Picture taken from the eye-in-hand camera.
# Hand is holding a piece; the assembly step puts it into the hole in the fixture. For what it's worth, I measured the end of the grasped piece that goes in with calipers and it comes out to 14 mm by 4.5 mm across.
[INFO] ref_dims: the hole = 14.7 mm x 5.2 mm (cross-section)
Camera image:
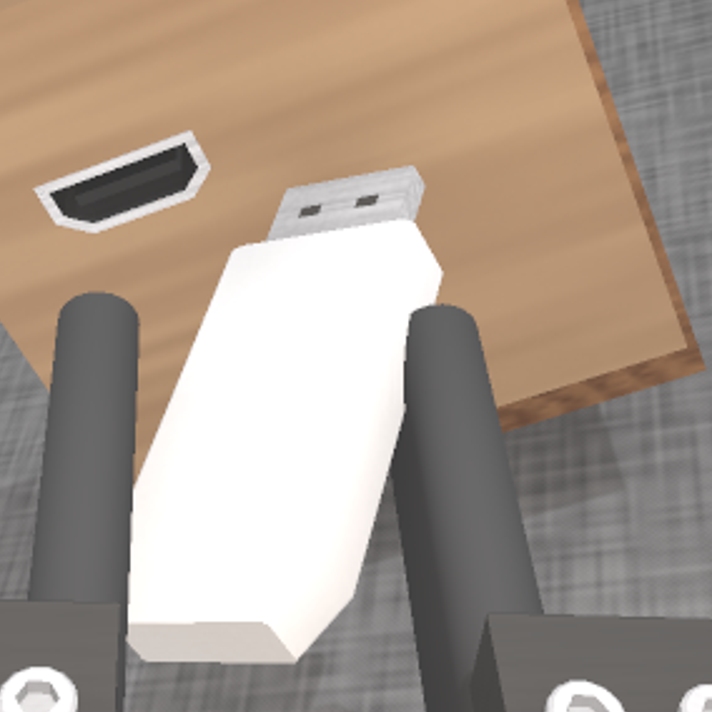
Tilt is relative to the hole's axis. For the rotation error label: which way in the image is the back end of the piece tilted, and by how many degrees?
Left, 19°
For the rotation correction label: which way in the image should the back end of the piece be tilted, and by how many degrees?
Right, 19°
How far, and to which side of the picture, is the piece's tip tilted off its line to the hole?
19° to the right
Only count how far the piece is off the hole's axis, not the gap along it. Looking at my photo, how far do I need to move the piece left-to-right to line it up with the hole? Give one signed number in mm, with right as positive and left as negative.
-22.6 mm
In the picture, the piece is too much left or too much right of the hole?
Too much right
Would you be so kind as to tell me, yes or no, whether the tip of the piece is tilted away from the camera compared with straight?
No
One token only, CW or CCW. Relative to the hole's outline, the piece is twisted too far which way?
CCW
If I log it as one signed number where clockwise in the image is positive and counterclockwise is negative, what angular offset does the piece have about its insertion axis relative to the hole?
-5°
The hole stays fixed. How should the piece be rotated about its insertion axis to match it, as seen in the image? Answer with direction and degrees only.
clockwise 5 degrees
